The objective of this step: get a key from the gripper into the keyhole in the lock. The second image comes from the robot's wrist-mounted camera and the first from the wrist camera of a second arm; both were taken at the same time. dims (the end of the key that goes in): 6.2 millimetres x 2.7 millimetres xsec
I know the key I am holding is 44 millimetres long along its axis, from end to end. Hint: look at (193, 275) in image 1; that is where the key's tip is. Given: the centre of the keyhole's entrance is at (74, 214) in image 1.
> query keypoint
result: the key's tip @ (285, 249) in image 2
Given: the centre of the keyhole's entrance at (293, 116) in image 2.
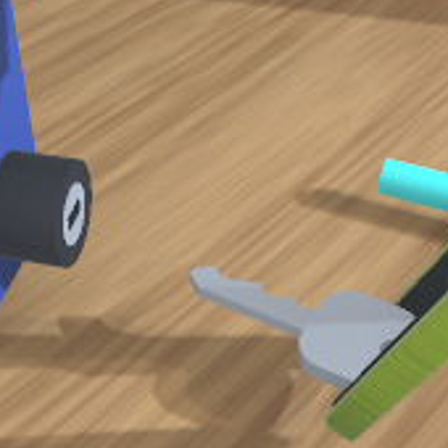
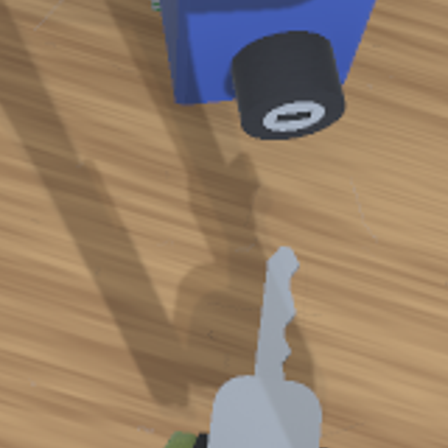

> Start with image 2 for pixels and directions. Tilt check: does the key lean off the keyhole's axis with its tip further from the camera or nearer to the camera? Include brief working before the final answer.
If it were straight, the key would be seen about 73° from end-on
It's seen about 71° from end-on
Its back end leans 73 - 71 = 2° nearer to the camera, so its tip points further from the camera
So: Further
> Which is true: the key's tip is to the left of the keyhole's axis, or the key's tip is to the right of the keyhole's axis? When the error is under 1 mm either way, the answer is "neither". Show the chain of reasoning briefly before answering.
Tip at (285, 249), keyhole at (293, 116)
Gap along the axis ≈ 24.9 mm
Pushed straight in, it lands at (262, 132)
Its miss has a component of 33.5 px to the left
Scale that way ≈ 5.04 px/mm
Offset = 33.5 / 5.04 = 6.6 mm
So: Left
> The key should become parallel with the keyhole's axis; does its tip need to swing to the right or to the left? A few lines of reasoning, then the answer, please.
Tip at (285, 249)
30 mm back along its center line: (267, 409)
If it were straight, that would be at (317, 408)
The difference has a component of 48.6 px to the left
At about 5.63 px/mm, that's 48.6 / 5.63 = 8.6 mm
Its back end leans asin(8.6 / 30) = 17° that way, so its tip points to the right
So: Left
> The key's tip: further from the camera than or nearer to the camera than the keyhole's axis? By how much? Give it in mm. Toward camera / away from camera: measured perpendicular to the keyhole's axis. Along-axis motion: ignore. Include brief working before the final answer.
Image 2: tip at (285, 249), keyhole at (293, 116)
Image 1: tip at (193, 275), keyhole at (74, 214)
Let g be the gap along the axis, d the offset away from image 2's camera, and s the offset to the right in image 2
s ≈ -6.6 mm
In image 2 it looks 24.3 mm out along the axis: 0.91 g + 0.42 d + 0.01 s = 24.3
In image 1 it looks 7.9 mm across the axis (down is positive): 0.61 d - 0.79 s = 7.9
Solving: g = 24.7 mm, d = 4.4 mm
So: 4.4 mm further
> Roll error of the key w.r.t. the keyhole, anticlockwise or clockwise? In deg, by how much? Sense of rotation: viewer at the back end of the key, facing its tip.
Hard to tell from this view: somewhere between 5° clockwise and 24° anticlockwise. A closer look or another angle would help.
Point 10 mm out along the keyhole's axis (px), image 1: (124, 222)
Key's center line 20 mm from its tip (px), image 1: (287, 313)
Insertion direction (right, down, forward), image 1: [-0.97, -0.17, 0.15]
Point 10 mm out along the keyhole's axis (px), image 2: (303, 162)
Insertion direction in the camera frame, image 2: [-0.17, -0.91, 0.38]
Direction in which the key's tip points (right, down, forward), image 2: [0.12, -0.91, 0.40]
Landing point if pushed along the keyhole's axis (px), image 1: (67, 255)
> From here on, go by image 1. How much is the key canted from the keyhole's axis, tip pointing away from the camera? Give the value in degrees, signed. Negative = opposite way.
+12
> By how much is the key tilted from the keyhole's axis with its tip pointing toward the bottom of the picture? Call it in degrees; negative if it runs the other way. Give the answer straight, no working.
-12
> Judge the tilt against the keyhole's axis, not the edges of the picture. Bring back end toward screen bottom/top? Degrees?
Toward screen top, 12°
